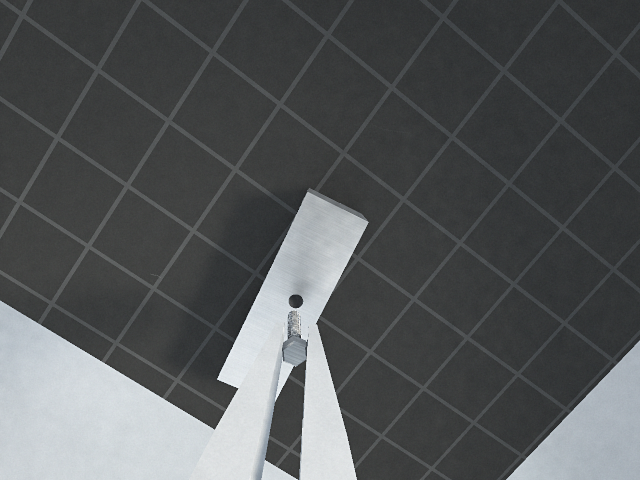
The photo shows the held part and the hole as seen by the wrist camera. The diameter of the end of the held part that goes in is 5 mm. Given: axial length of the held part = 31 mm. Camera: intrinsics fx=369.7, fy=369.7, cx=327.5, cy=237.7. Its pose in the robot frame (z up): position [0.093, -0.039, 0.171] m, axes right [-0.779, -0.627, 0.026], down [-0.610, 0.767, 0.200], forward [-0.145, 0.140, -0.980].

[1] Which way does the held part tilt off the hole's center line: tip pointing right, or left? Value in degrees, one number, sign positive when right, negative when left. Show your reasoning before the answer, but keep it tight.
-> Tip at (294, 315)
30 mm back along its center line: (294, 353)
If it were straight, that would be at (288, 354)
The difference has a component of 6.7 px right
At about 3.15 px/mm, that's 6.7 / 3.15 = 2.1 mm
Its rear end leans asin(2.1 / 30) = 4° that way, so its tip points left
Final answer: -4
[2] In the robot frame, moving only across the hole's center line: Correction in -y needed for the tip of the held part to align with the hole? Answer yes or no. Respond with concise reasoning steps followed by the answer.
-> Move right ≈ -0.2 mm, along [-0.87, -0.49, 0.00]
Move away from the camera ≈ -2.7 mm, along [-0.49, 0.87, 0.00]
y: -0.2 × -0.49 + -2.7 × 0.87 = -2.3 mm
Final answer: Yes
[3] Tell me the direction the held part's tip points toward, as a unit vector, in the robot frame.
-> [0.06, 0.05, -1.00]
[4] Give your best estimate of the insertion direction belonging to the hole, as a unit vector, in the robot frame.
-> [0.00, 0.00, -1.00]
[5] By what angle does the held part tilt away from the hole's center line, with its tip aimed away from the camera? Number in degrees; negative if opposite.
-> 1
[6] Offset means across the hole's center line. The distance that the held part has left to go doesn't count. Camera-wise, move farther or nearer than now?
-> Nearer
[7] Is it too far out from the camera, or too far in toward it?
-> Too far out from the camera, 2.7 mm.
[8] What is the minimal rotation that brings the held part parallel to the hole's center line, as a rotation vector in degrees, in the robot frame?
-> [-3, 3, 0]
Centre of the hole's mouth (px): (295, 301)
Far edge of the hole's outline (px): (294, 308)
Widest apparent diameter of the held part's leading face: 12 px
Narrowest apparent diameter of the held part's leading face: 11 px
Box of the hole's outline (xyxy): [288, 294, 303, 308]
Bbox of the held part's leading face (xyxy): [287, 310, 300, 321]
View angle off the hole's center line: 21 degrees
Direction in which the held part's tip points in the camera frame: [-0.10, -0.20, 0.98]
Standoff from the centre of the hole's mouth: 8.6 mm
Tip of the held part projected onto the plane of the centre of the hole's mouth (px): (295, 307)
